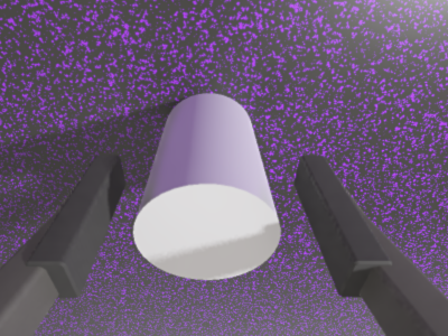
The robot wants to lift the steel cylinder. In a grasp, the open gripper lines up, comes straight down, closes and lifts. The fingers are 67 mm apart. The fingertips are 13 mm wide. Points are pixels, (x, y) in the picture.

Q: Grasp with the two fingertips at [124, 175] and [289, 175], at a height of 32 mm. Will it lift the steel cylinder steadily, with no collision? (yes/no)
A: yes
